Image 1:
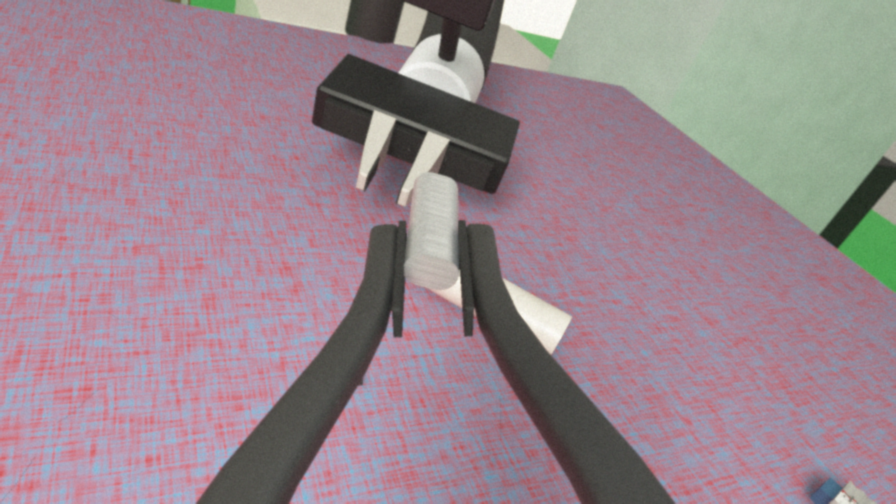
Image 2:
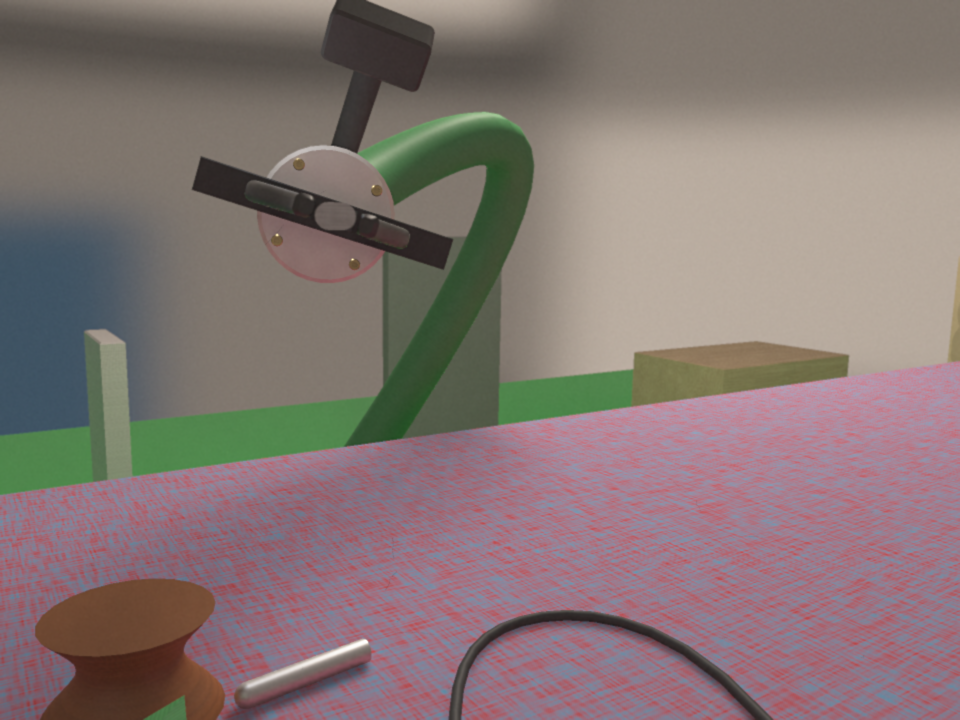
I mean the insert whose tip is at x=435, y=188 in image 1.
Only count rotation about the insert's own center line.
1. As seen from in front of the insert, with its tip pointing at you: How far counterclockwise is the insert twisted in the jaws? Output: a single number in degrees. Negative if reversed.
17.0
